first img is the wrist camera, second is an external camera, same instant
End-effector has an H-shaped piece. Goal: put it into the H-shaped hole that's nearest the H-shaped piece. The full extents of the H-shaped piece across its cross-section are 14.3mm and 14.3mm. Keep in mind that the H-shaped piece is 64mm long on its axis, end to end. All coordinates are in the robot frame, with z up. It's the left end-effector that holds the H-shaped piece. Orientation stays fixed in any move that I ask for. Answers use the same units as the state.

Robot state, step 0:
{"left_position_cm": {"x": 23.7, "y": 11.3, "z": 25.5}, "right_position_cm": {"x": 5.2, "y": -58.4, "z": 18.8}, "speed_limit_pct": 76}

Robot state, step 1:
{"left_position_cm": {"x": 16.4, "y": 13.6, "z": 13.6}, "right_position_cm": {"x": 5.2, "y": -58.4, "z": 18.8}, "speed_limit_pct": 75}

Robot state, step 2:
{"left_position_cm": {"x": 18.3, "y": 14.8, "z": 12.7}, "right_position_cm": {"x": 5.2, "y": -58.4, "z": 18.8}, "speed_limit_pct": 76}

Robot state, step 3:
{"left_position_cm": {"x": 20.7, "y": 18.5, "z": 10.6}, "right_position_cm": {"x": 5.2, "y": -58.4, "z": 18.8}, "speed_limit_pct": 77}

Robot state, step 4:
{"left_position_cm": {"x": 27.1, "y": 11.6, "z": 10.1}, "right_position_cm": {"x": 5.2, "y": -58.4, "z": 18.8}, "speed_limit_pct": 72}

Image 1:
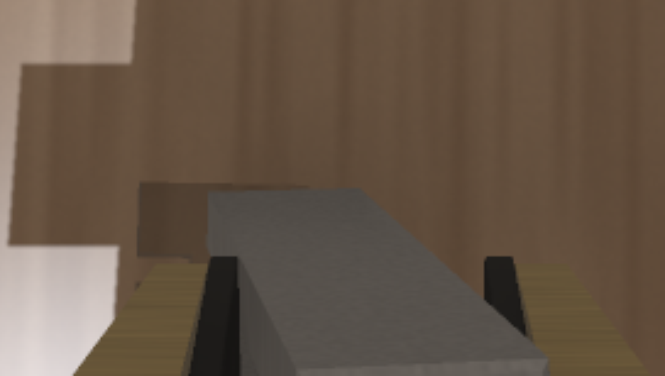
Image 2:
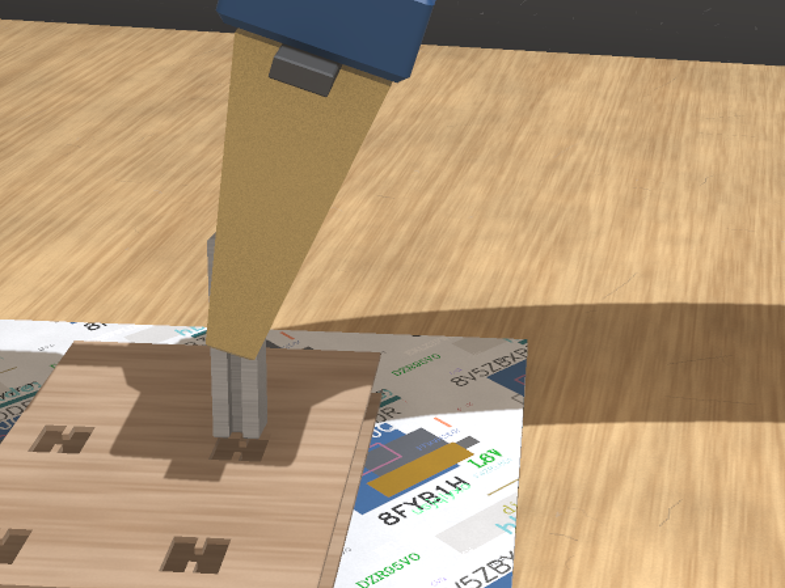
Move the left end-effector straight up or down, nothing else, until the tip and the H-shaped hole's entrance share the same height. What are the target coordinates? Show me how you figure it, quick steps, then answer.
Now at {"x": 27.1, "y": 11.6, "z": 10.1}
Move by {"x": 0.0, "y": 0.0, "z": -0.2}
x: 27.1 + 0.0 = 27.1
y: 11.6 + 0.0 = 11.6
z: 10.1 - 0.2 = 9.9
=> {"x": 27.1, "y": 11.6, "z": 9.9}
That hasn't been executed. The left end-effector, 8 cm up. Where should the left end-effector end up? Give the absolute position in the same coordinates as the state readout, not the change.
{"x": 27.1, "y": 11.6, "z": 18.1}
